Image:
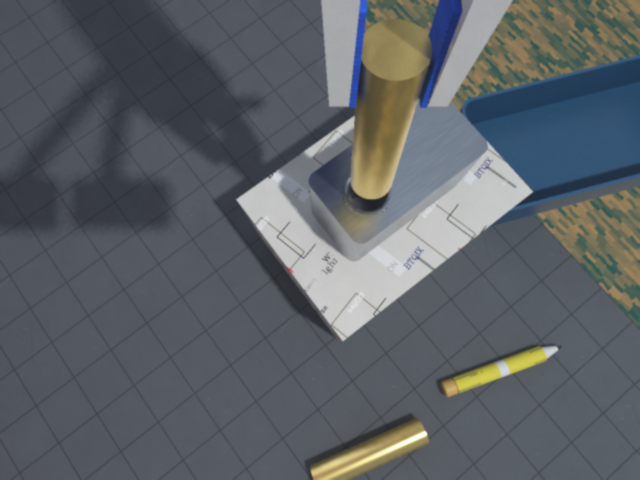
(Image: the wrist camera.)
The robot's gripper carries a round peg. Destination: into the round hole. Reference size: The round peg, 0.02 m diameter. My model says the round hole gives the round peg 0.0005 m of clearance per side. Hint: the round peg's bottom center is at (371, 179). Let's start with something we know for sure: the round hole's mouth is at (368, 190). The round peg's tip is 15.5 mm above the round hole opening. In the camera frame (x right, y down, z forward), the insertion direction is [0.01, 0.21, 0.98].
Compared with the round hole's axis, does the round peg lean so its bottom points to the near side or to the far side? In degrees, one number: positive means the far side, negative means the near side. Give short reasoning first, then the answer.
If it were straight, the round peg would be seen about 21° from end-on
It's seen about 23° from end-on
Its back end leans 23 - 21 = 2° to the far side, so its bottom points to the near side
Answer: -2

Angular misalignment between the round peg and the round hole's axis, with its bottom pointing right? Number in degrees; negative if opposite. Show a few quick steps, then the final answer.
Bottom at (371, 179)
50 mm back along its center line: (381, 125)
If it were straight, that would be at (386, 131)
The difference has a component of 6.3 px left
At about 2.75 px/mm, that's 6.3 / 2.75 = 2.3 mm
Its back end leans asin(2.3 / 50) = 3° that way, so its bottom points right
Answer: +3

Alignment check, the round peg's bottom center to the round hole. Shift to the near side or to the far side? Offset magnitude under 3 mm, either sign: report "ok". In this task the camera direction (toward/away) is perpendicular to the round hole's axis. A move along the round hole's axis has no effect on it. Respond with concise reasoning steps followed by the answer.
Bottom at (371, 179), round hole at (368, 190)
Gap along the axis ≈ 15.5 mm
Pushed straight in, it lands at (368, 190)
Its miss has a component of 0.6 px to the far side
Scale that way ≈ 1.87 px/mm
Offset = 0.6 / 1.87 = 0.3 mm
Answer: ok
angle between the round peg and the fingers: 4°
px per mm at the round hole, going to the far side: 1.9
